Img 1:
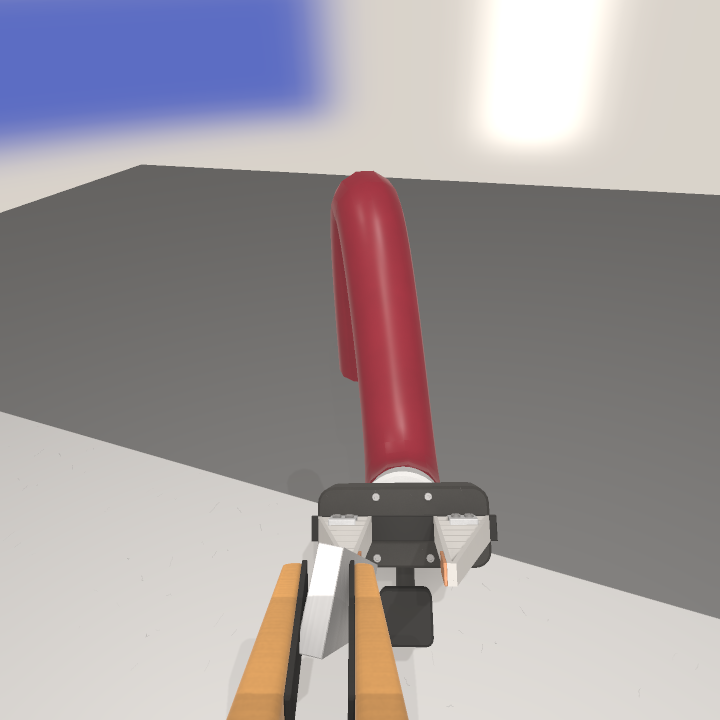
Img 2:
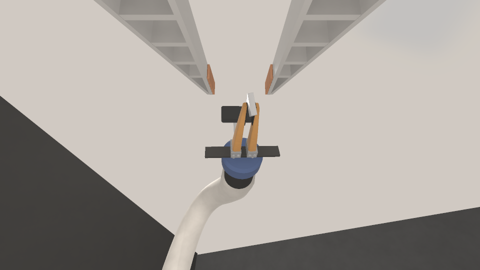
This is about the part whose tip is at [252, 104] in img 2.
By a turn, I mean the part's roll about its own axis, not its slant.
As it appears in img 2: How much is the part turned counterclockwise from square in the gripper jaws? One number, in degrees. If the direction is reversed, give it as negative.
+11.0

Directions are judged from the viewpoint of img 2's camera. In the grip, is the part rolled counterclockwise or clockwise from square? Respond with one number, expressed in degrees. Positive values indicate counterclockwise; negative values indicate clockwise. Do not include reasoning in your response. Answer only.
+11.0

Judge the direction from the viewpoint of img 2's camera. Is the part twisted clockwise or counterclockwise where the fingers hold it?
counterclockwise
